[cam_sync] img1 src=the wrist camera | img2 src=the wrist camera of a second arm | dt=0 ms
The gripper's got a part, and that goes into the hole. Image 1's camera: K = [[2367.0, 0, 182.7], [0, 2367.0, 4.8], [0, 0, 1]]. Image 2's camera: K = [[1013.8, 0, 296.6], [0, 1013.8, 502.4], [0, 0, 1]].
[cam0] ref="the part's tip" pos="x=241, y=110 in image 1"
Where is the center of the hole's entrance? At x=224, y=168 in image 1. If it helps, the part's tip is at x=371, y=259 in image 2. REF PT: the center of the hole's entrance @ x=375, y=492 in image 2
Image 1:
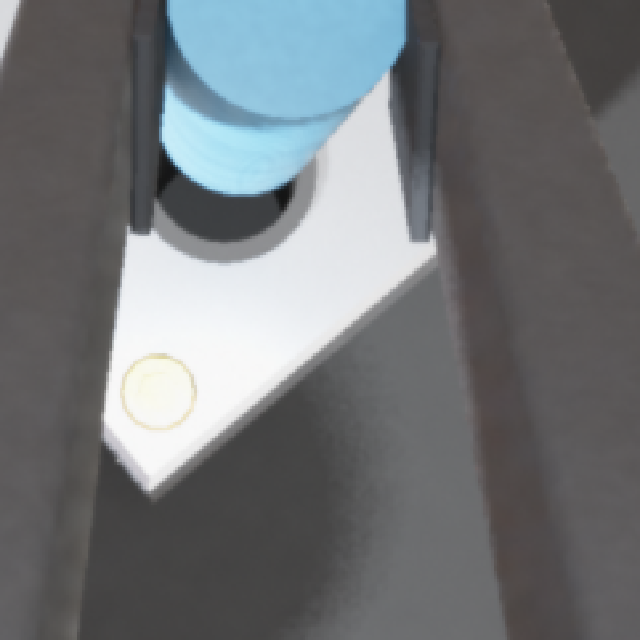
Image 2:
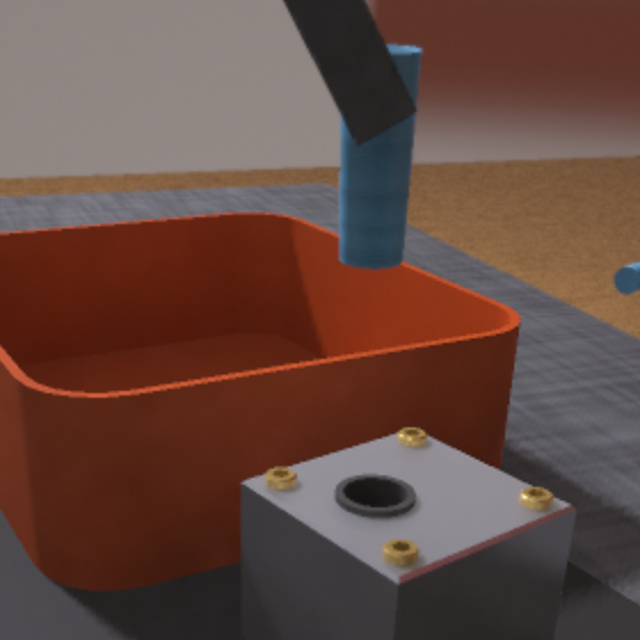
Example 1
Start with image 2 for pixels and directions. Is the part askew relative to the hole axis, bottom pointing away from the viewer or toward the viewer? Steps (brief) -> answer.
If it were straight, the part would be seen about 76° from end-on
It's seen about 73° from end-on
Its tail end leans 76 - 73 = 3° toward the viewer, so its bottom points away from the viewer
Final answer: away
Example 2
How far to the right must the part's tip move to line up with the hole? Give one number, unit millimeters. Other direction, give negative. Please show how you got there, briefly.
Bottom at x=371, y=259, hole at x=375, y=492
Gap along the axis ≈ 44.4 mm
Pushed straight in, it lands at x=356, y=492
Its miss has a component of 18.8 px to the left
Scale that way ≈ 5.28 px/mm
Offset = 18.8 / 5.28 = 3.6 mm
Final answer: 3.6
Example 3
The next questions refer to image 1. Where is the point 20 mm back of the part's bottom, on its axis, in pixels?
x=268, y=47
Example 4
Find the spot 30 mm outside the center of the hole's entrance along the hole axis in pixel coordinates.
x=232, y=98
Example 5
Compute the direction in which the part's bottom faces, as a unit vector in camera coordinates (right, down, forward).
[-0.05, 0.22, 0.98]
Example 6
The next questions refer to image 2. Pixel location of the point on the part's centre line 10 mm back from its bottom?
x=374, y=199
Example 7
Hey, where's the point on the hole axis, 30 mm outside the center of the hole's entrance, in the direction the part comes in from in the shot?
x=386, y=340
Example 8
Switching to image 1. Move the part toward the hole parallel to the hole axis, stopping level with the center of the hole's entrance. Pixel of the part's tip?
x=226, y=211
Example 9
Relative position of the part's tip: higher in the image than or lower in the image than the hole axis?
lower
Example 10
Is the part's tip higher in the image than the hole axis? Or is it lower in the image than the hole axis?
lower
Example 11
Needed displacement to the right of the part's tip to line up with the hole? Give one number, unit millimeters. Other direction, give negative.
-0.2
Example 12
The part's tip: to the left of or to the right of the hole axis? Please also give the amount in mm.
0.2 mm right
